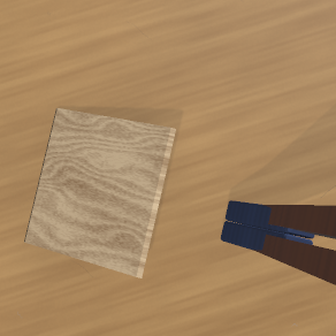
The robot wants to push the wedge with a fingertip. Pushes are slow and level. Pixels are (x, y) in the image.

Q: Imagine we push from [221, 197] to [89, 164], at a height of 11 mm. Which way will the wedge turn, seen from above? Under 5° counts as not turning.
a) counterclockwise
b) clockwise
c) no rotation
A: a
